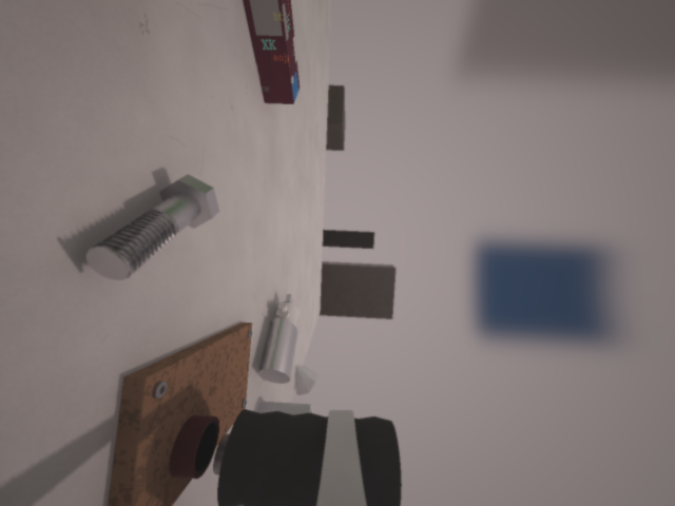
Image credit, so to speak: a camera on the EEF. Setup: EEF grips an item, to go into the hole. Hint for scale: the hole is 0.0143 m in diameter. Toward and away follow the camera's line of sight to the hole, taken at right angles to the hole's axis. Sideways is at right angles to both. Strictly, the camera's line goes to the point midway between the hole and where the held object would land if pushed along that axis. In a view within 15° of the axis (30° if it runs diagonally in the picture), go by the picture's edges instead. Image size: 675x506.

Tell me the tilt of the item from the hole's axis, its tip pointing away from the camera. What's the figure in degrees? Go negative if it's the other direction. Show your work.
If it were straight, the item would be seen about 71° from end-on
It's seen about 72° from end-on
Its back end leans 72 - 71 = 1° away from the camera, so its tip points toward the camera
So: -1
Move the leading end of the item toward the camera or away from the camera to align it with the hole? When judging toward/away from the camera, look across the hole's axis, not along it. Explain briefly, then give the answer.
Tip at (220, 453), hole at (207, 445)
Gap along the axis ≈ 2.9 mm
Pushed straight in, it lands at (213, 452)
Its miss has a component of 8.0 px away from the camera
Scale that way ≈ 1.0 px/mm
Offset = 8.0 / 1.0 = 8.0 mm
So: toward
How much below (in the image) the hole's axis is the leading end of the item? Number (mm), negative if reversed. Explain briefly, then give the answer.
Tip at (220, 453), hole at (207, 445)
Gap along the axis ≈ 2.9 mm
Pushed straight in, it lands at (213, 452)
Its miss has a component of 6.8 px down in the image
Scale that way ≈ 3.46 px/mm
Offset = 6.8 / 3.46 = 2.0 mm
So: 2.0
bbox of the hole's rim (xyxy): [196, 422, 217, 471]
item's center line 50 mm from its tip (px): (348, 460)
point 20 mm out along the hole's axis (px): (260, 449)
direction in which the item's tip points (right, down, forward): [-1.00, -0.06, 0.00]
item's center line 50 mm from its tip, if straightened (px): (348, 461)
